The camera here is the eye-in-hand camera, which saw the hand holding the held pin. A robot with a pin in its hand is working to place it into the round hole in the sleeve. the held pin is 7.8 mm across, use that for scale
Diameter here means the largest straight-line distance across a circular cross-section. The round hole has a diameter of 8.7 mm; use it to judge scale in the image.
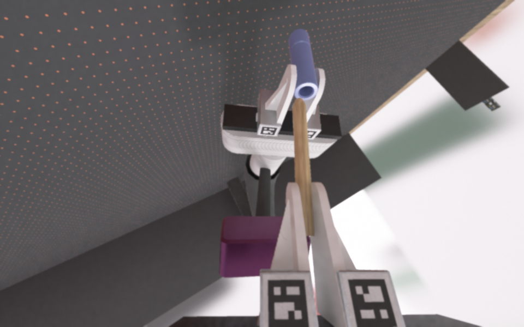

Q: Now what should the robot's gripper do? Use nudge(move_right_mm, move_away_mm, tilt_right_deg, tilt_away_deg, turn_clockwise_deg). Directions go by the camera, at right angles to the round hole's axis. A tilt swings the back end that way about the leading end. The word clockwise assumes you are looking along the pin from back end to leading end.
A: nudge(4.8, 2.6, 3, -4, 0)
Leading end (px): (299, 100)
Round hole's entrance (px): (306, 92)
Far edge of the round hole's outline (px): (306, 97)
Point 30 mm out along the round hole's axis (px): (311, 131)
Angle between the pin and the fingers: 8°
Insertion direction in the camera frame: [-0.01, -0.91, 0.42]
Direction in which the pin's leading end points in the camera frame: [0.03, -0.93, 0.35]
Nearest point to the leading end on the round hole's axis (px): (307, 101)
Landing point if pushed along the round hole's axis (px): (297, 90)
